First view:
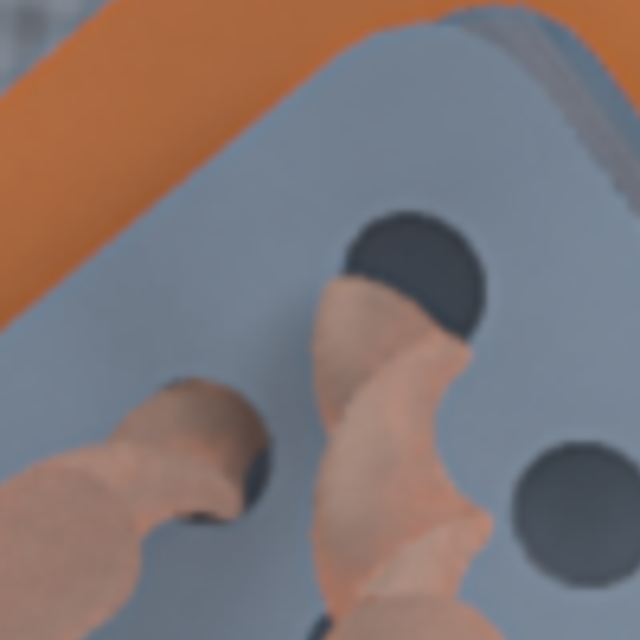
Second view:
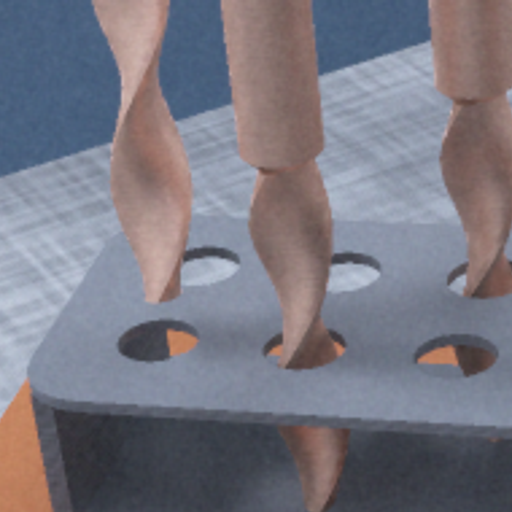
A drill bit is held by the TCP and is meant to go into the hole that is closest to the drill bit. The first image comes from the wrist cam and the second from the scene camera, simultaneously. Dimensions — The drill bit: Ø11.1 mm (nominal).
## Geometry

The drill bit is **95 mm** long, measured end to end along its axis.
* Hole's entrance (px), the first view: [411, 288]
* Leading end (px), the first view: [389, 327]
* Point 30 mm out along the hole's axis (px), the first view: [297, 361]
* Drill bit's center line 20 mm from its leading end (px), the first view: [396, 439]
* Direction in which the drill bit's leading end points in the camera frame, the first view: [-0.08, -0.45, 0.89]
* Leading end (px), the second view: [163, 295]
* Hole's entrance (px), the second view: [158, 340]
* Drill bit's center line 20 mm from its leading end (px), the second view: [147, 147]
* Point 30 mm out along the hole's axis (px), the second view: [127, 141]
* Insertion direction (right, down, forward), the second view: [0.10, 0.79, 0.60]
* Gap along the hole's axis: 6 mm
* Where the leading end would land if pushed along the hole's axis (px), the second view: [169, 335]
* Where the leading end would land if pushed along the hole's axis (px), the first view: [410, 313]
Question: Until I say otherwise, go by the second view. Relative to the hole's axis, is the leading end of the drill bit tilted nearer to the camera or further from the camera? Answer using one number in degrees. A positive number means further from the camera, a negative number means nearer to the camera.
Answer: -19
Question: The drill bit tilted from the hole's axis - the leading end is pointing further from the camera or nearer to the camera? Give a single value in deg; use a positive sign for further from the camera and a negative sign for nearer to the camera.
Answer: -19
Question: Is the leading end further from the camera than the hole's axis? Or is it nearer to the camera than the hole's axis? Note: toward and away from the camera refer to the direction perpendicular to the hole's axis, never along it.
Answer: Further
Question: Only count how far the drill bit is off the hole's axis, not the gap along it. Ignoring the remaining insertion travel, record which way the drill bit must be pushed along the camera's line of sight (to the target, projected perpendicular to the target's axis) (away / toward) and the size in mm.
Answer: Toward, 1 mm
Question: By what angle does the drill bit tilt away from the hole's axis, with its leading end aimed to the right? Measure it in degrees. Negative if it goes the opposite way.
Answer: -2
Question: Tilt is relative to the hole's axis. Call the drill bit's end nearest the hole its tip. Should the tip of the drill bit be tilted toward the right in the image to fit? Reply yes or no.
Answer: yes
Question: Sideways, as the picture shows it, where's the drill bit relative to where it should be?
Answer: Too far right
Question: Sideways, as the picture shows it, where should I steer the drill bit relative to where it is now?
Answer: Further left
